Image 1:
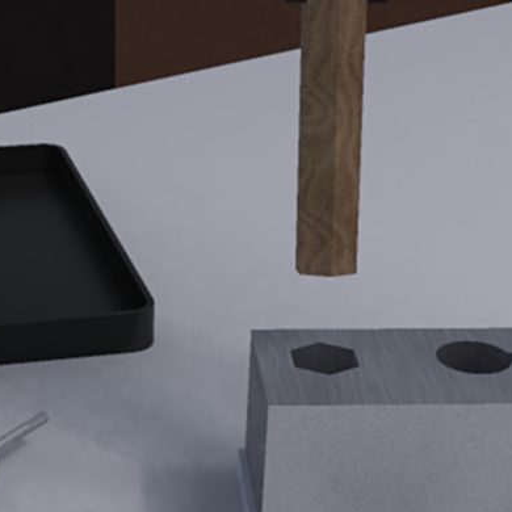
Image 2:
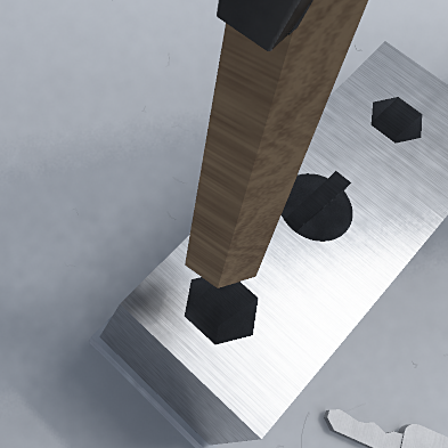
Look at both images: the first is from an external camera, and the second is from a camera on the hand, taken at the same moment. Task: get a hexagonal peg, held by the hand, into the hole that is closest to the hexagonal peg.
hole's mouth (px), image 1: (324, 358)
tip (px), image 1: (325, 271)
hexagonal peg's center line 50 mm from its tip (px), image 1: (331, 88)
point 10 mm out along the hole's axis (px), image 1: (327, 326)
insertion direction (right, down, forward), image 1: [-0.02, 0.85, 0.53]
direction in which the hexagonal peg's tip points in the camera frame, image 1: [0.00, 0.95, 0.31]
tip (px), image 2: (222, 253)
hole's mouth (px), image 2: (221, 306)
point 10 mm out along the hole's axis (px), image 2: (234, 296)
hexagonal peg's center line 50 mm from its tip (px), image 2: (264, 100)
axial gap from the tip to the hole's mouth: 22.5 mm
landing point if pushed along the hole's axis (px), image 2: (194, 282)
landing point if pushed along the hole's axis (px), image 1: (320, 343)

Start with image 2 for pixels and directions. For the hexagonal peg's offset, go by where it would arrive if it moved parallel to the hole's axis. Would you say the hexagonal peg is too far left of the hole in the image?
Yes

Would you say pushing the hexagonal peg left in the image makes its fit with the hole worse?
Yes

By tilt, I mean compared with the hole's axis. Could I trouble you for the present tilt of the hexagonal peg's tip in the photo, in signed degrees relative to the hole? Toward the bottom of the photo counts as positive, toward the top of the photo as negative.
+9°

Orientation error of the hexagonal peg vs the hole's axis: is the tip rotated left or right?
right

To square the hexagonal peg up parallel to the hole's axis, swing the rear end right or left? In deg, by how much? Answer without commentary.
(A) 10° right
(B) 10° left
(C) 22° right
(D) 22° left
A

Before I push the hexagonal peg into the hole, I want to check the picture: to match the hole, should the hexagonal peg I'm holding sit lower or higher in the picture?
lower

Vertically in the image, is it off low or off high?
High
